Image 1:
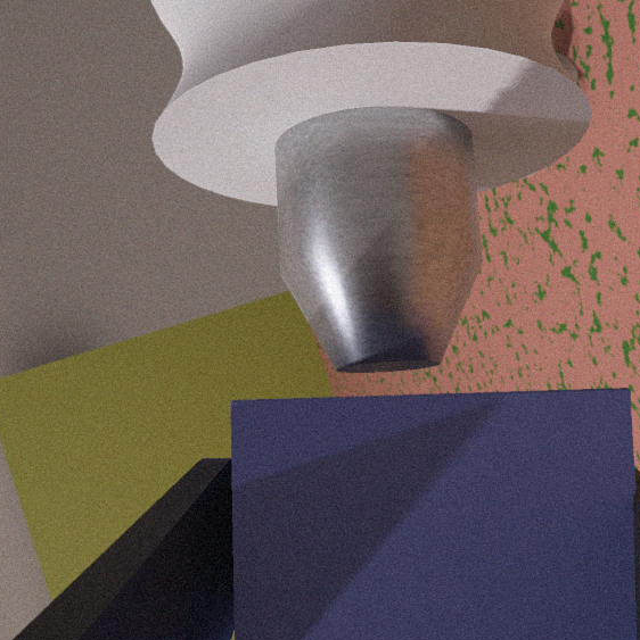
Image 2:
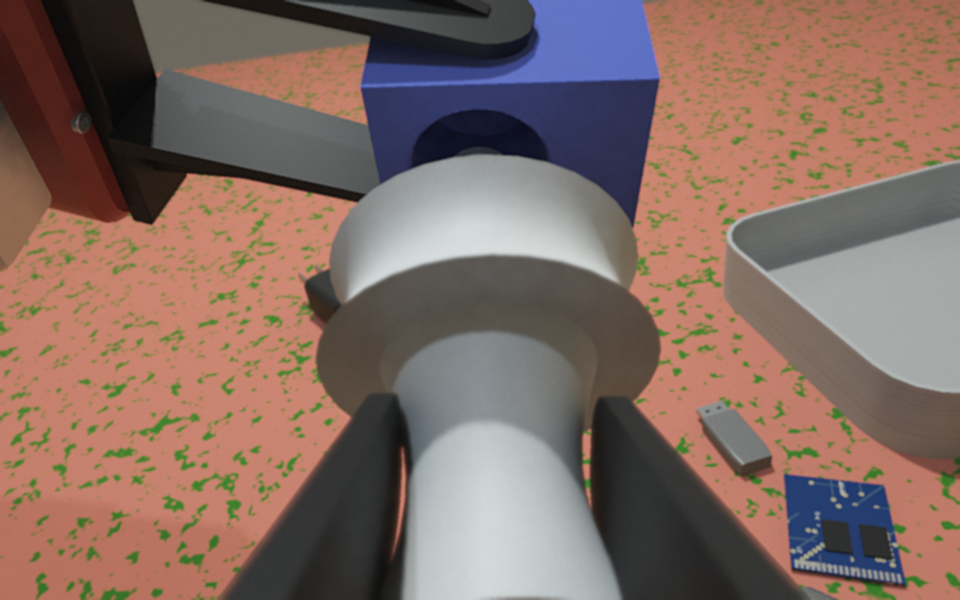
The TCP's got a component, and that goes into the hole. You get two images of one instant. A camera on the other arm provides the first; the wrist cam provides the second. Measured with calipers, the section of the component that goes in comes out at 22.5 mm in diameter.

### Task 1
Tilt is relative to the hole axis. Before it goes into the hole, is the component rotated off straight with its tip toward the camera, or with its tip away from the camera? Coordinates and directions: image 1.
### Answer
It's rotated with its tip toward the camera.

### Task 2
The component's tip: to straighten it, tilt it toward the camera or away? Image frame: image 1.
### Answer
Away, by 3°.

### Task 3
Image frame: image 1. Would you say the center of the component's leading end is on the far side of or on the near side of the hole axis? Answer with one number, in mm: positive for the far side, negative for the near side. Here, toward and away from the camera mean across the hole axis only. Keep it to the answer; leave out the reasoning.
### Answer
-0.3

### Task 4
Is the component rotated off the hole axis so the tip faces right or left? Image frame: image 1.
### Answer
right

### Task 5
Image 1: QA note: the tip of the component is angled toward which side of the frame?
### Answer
Right

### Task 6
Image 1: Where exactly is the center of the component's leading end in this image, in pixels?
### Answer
(388, 367)

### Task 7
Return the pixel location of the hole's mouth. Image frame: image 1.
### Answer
(406, 397)

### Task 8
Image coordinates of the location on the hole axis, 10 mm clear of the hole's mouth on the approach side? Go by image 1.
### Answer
(403, 307)

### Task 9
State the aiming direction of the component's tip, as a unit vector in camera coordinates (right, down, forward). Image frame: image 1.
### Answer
[0.07, 0.99, -0.13]

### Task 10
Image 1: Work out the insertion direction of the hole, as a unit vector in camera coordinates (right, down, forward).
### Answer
[0.03, 1.00, -0.08]

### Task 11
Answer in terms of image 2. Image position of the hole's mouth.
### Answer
(479, 168)

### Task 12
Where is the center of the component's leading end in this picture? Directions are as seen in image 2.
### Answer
(478, 172)

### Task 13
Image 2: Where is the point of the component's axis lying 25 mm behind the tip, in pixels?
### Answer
(484, 274)

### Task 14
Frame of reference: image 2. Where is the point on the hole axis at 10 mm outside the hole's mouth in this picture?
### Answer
(478, 205)

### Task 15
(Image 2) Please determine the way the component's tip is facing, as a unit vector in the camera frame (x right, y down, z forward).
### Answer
[-0.03, -0.77, 0.64]

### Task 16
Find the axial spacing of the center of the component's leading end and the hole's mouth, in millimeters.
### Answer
3.4

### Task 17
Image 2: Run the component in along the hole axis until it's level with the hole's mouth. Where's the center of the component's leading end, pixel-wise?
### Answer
(479, 160)

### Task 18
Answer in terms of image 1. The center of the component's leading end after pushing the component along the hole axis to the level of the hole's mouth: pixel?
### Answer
(389, 397)
